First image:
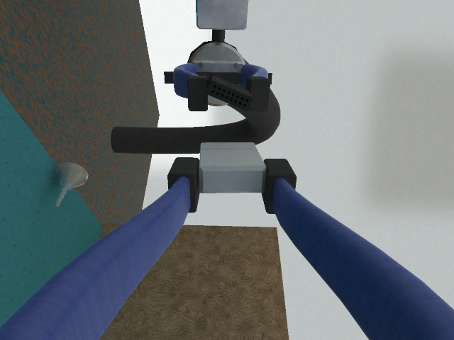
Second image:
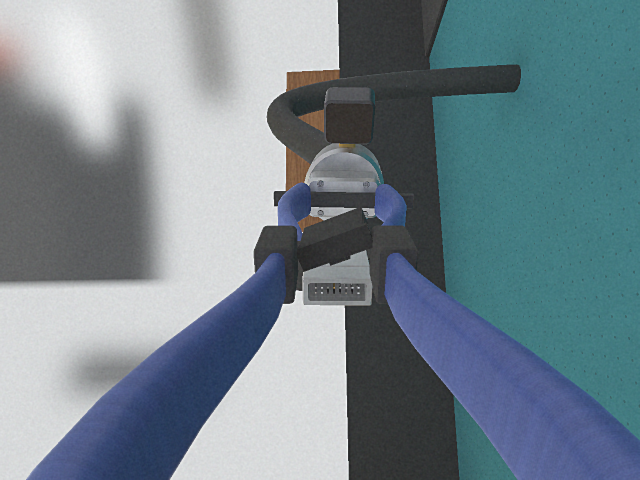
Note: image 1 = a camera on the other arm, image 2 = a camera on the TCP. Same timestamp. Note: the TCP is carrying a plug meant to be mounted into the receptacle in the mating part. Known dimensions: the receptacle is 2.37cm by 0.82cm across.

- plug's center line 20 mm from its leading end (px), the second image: (334, 245)
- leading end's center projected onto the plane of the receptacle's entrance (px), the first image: (230, 97)
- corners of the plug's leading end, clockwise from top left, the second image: (303, 227), (361, 206), (368, 224), (311, 245)
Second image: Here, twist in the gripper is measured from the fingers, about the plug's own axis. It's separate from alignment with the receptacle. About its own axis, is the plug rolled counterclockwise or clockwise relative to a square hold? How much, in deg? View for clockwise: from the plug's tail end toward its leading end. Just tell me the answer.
counterclockwise, 22°
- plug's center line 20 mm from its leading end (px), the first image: (228, 89)
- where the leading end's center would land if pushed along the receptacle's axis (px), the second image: (335, 223)
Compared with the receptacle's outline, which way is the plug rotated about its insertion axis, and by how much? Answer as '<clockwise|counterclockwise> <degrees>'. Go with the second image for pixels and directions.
counterclockwise 22
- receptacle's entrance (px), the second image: (337, 292)
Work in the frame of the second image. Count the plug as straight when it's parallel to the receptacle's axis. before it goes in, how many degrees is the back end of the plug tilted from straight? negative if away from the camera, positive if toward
+2°
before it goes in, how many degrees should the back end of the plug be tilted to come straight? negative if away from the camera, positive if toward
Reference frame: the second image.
-2°
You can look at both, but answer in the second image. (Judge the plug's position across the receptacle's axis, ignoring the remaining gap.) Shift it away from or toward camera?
Away
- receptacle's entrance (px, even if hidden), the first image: (227, 153)
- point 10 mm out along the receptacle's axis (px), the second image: (337, 305)
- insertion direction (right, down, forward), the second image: [0.02, -0.37, 0.93]
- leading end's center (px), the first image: (230, 96)
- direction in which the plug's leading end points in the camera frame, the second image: [0.06, -0.34, 0.94]
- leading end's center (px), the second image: (335, 226)
